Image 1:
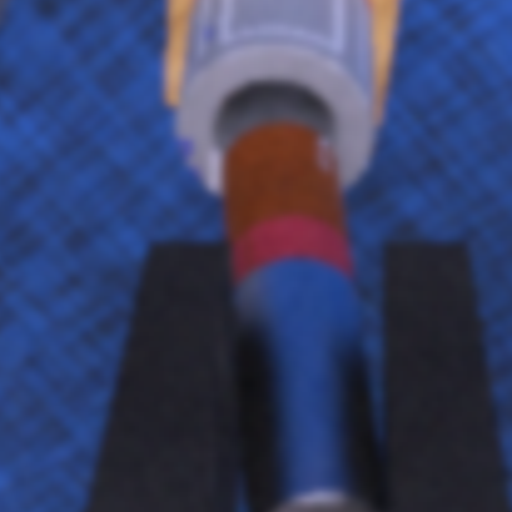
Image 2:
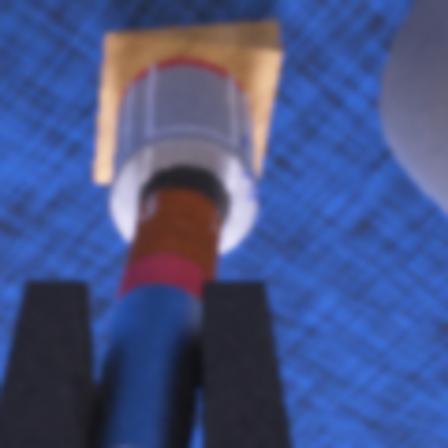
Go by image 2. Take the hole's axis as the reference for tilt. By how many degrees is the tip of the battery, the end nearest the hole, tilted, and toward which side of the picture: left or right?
5.9° to the right
